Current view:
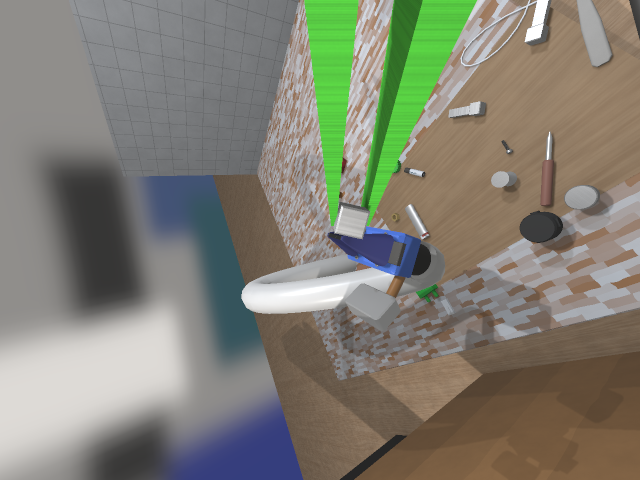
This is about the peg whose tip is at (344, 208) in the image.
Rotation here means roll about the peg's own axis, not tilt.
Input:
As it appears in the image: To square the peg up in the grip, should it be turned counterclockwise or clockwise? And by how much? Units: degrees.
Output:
13° counterclockwise

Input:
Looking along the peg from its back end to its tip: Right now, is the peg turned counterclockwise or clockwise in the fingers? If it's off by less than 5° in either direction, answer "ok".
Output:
clockwise

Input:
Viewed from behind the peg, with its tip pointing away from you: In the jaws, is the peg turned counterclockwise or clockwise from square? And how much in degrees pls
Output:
13° clockwise
